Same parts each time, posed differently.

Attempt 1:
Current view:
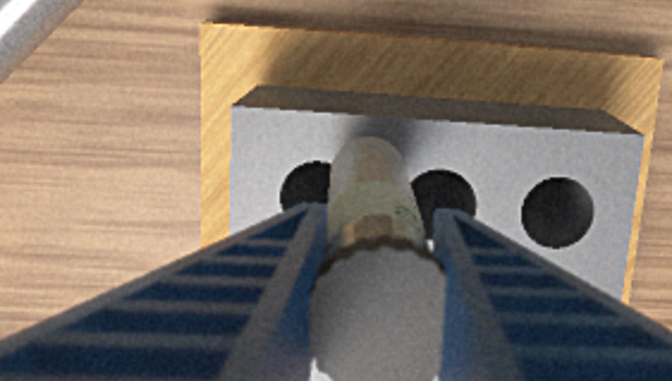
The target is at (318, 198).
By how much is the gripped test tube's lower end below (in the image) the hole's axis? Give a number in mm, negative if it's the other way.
-5.8
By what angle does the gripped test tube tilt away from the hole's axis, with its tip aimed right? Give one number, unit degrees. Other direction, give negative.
-3
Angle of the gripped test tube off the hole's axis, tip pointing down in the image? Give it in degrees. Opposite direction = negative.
-1
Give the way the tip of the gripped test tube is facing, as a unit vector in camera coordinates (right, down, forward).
[-0.12, -0.30, 0.95]

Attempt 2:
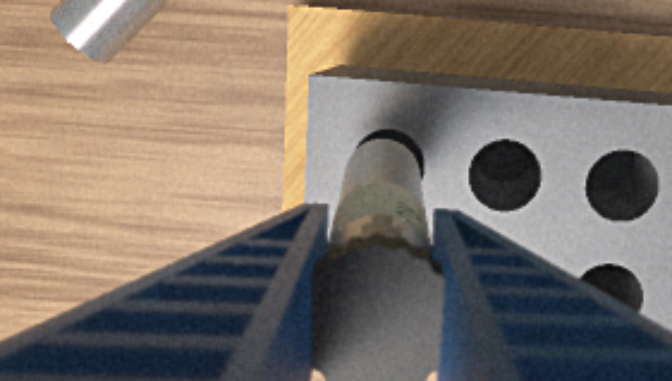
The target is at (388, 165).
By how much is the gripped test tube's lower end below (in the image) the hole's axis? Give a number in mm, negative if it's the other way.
0.2
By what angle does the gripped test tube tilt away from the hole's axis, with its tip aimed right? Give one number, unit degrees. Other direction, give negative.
-7
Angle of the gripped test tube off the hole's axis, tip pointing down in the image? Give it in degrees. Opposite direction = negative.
-2
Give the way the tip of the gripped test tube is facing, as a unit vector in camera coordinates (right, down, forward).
[-0.07, -0.29, 0.95]

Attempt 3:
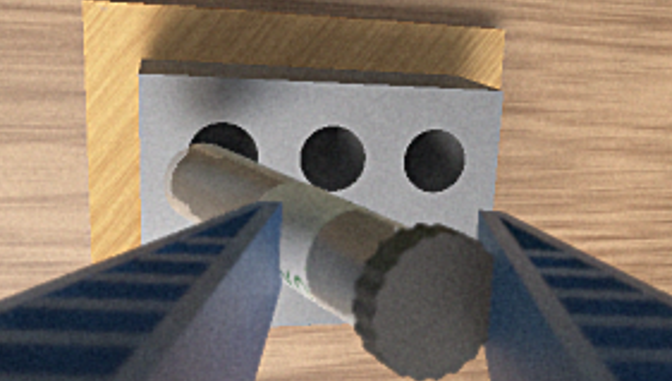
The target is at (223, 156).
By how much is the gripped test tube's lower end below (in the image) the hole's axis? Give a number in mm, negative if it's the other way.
-1.5
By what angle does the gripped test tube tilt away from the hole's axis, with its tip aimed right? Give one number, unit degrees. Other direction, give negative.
-17
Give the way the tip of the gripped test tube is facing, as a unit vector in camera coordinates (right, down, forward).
[-0.58, -0.25, 0.78]

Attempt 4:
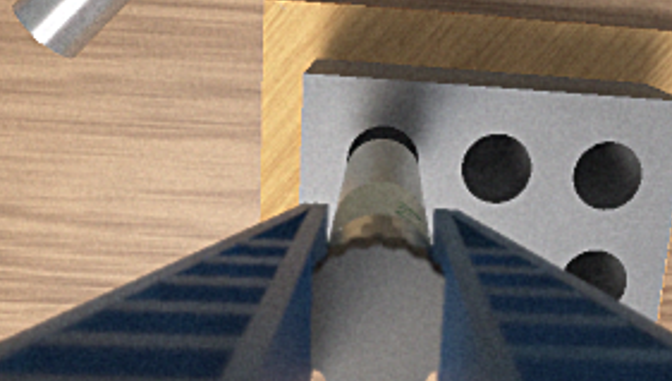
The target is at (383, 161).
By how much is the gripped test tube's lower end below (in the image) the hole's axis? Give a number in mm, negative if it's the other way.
0.0
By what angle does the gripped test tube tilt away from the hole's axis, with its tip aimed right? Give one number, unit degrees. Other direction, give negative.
0
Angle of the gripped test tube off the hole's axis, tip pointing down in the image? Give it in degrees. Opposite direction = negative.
0
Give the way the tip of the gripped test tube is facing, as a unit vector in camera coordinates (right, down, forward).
[-0.07, -0.29, 0.95]

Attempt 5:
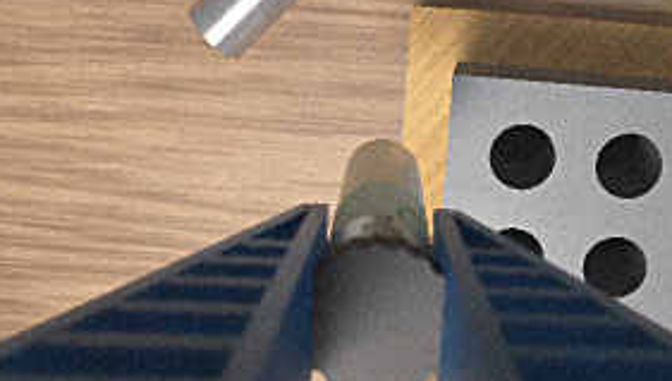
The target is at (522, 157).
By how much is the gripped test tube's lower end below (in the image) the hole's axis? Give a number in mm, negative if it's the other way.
-1.7
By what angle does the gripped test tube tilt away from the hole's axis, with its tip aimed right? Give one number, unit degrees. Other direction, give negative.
-6
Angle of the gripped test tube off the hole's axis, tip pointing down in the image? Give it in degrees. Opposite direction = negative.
0
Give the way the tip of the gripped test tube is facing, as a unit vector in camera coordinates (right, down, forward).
[-0.07, -0.29, 0.95]

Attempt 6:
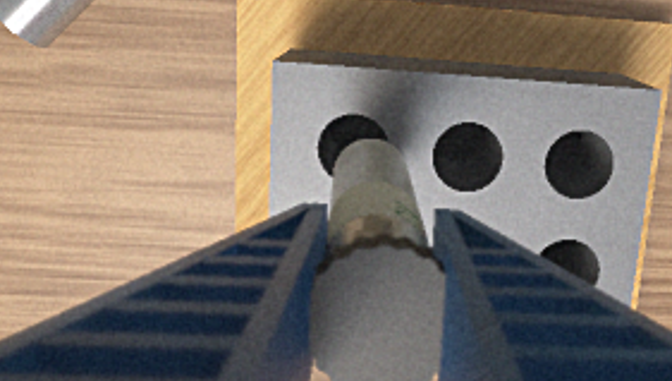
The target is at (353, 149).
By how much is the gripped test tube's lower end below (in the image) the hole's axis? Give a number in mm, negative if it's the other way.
2.5
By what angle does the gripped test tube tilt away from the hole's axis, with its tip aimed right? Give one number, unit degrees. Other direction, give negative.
-2
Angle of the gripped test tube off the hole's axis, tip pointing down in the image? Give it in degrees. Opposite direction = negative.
0
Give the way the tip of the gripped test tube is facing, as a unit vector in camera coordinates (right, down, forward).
[-0.11, -0.29, 0.95]

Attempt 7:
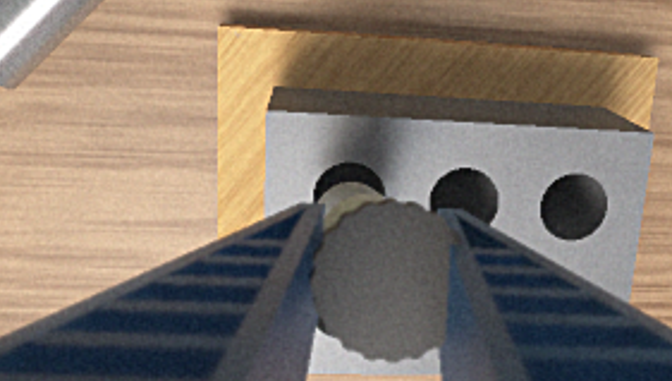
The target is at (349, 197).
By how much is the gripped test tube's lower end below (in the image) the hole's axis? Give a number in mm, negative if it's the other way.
1.8
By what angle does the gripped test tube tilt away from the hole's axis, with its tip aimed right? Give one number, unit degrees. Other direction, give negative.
-2
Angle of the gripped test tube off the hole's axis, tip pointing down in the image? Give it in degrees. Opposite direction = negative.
11
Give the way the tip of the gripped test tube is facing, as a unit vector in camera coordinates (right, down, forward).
[-0.18, -0.13, 0.98]

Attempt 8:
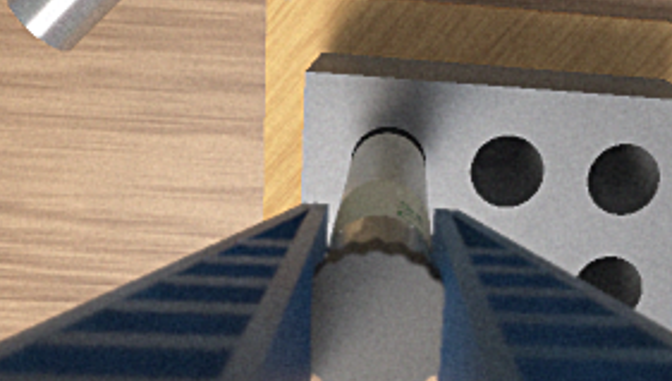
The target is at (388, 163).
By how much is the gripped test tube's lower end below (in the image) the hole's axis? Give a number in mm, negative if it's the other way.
-0.1
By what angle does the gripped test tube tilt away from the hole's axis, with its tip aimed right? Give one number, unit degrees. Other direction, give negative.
0
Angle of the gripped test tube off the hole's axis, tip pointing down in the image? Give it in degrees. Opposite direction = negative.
0
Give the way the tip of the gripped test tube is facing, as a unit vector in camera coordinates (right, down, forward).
[-0.05, -0.31, 0.95]
